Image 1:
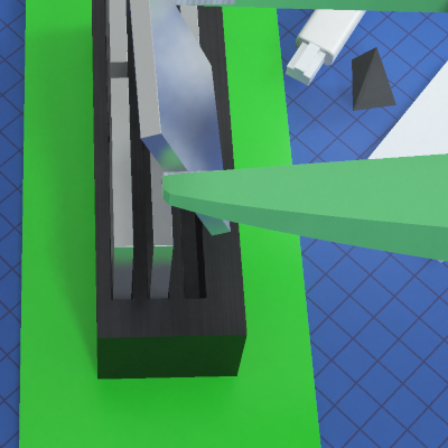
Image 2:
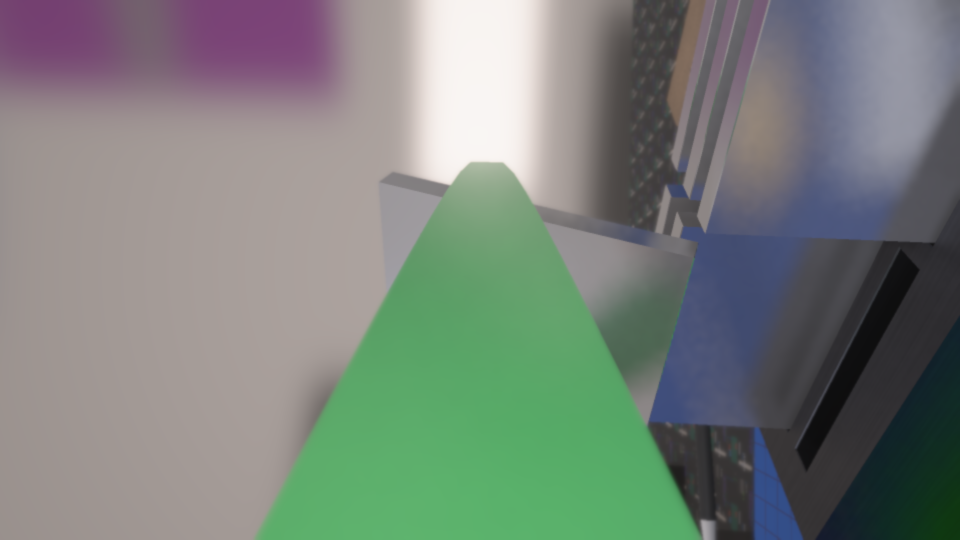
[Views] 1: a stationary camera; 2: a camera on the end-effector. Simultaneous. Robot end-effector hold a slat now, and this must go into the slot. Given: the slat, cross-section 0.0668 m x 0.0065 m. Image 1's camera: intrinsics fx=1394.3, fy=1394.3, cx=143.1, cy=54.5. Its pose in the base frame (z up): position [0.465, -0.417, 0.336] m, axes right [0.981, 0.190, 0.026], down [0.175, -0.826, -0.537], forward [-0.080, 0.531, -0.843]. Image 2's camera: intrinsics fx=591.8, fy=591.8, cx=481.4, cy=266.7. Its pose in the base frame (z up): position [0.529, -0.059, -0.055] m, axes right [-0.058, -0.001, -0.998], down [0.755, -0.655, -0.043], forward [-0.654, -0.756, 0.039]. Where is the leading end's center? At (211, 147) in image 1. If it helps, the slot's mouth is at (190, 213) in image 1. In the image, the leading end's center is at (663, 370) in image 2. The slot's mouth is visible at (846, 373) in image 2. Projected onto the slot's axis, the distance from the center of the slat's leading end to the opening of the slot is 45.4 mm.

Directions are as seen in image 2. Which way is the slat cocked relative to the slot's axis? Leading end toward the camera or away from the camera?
Toward
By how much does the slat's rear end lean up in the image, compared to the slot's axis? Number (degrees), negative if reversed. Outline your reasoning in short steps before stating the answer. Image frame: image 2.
Leading end at (663, 370)
10 mm back along its center line: (621, 357)
If it were straight, that would be at (620, 368)
The difference has a component of 10.8 px up in the image
At about 4.26 px/mm, that's 10.8 / 4.26 = 2.5 mm
Its rear end leans asin(2.5 / 10) = 14° that way, so its leading end points down in the image
Answer: +14
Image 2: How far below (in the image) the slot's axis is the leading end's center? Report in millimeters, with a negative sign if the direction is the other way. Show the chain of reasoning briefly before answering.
Leading end at (663, 370), slot at (846, 373)
Gap along the axis ≈ 45.4 mm
Pushed straight in, it lands at (861, 380)
Its miss has a component of 5.7 px down in the image
Scale that way ≈ 4.3 px/mm
Offset = 5.7 / 4.3 = 1.3 mm
Answer: +1.3
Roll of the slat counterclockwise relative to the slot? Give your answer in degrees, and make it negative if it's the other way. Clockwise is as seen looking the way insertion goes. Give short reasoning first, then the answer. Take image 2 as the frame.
Across its leading end, its midline runs from (637, 461) to (696, 250)
Matched to the slot, that would run from (638, 458) to (696, 253)
So it's rolled about 2° counterclockwise
Answer: +2
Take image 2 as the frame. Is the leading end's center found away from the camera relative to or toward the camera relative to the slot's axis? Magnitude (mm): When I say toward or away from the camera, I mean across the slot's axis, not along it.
Toward, 5.8 mm
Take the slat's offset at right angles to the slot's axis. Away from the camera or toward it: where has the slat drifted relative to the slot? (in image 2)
Toward it
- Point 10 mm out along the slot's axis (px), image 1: (192, 201)
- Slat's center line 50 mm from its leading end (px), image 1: (166, 78)
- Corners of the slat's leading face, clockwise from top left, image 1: (194, 70), (211, 65), (230, 231), (212, 235)
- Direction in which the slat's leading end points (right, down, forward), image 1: [0.33, 0.50, 0.80]
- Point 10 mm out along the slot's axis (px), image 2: (804, 371)
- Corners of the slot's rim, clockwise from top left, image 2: (899, 248), (918, 269), (805, 472), (795, 448)
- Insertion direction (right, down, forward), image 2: [1.00, 0.04, -0.04]
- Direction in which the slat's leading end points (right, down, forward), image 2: [0.91, 0.25, -0.32]
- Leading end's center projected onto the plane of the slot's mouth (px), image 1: (203, 205)
